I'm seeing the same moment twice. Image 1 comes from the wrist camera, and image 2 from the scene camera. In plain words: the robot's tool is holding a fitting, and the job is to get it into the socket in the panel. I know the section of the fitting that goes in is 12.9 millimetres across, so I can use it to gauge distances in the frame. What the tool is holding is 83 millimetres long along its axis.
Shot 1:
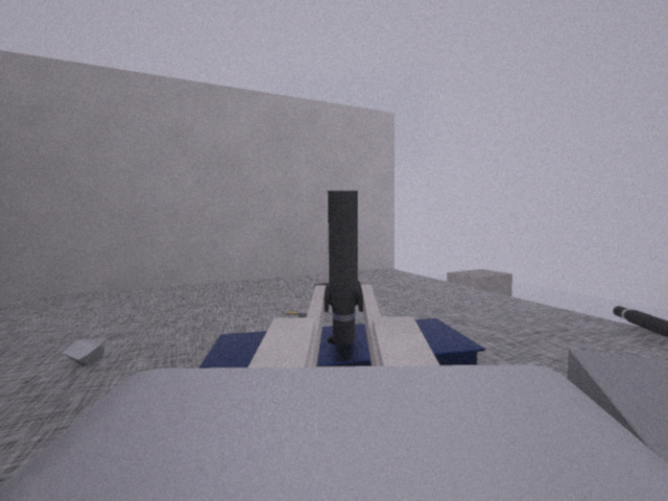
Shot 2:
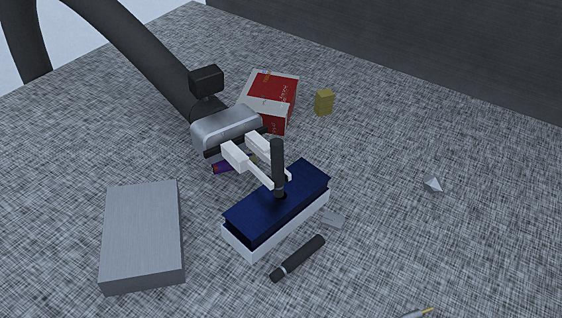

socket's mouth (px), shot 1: [339, 339]
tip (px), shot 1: [343, 339]
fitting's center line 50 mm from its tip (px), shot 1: [343, 253]
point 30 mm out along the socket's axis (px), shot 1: [338, 287]
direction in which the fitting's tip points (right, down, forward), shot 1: [0.01, 0.98, 0.19]
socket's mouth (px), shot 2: [281, 195]
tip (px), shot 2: [278, 194]
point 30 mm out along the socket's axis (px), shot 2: [282, 179]
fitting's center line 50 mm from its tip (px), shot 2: [277, 164]
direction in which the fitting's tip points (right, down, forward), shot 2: [0.03, 0.77, 0.63]
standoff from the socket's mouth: 1 mm
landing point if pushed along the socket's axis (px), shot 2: [278, 194]
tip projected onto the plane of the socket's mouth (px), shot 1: [343, 340]
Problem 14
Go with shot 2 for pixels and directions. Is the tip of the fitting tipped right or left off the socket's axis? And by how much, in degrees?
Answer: right, 4.8°
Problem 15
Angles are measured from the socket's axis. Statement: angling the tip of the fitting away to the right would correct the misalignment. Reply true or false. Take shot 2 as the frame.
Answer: false
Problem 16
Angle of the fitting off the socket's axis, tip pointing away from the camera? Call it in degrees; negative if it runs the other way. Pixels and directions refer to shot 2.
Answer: -5.3
